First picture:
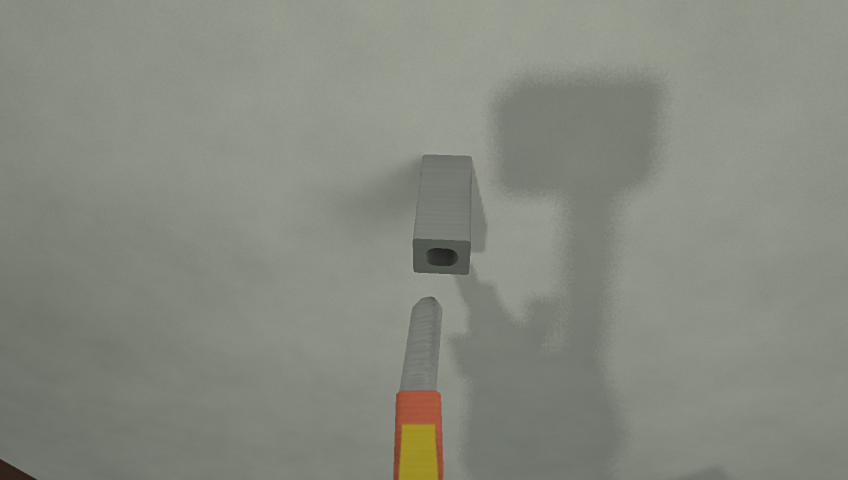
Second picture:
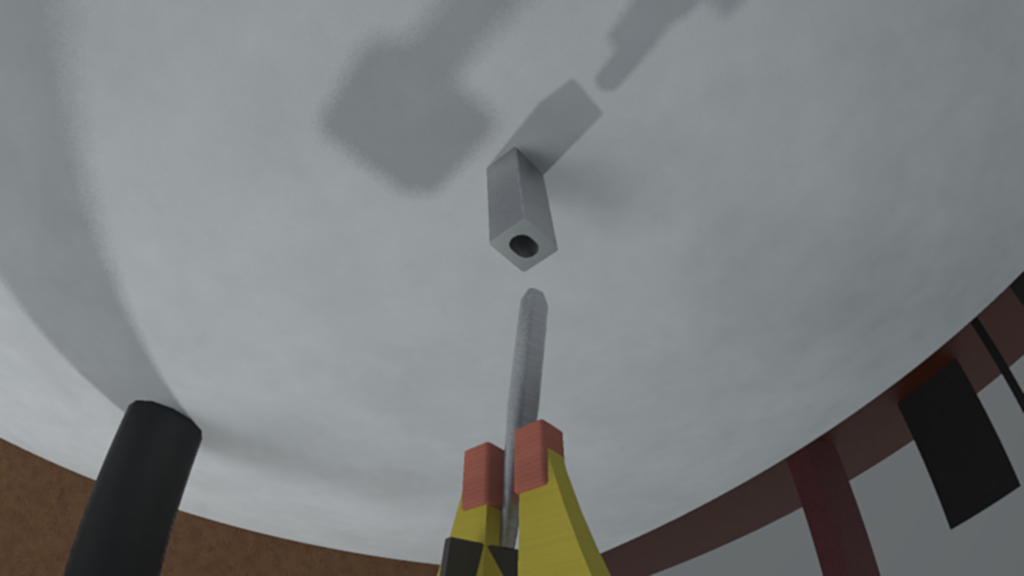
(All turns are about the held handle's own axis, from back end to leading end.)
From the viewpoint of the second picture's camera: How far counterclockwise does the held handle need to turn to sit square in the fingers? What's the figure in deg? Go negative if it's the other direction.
-15
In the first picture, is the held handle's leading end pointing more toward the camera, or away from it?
Away
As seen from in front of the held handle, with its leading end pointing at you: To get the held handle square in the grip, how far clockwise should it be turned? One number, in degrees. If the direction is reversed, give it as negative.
-15
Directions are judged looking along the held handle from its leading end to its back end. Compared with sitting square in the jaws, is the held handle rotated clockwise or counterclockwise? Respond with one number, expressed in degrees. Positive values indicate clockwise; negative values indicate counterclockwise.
15
